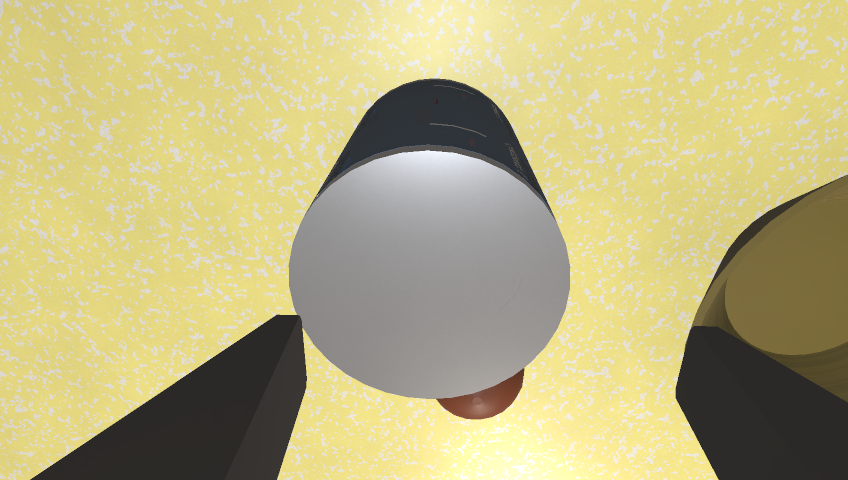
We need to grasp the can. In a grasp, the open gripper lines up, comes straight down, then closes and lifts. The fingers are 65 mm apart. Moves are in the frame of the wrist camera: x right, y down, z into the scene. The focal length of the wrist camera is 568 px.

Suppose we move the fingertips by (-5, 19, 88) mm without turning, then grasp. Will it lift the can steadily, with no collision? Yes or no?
No

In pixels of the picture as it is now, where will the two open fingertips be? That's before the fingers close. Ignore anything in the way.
(346, 356) and (544, 361)
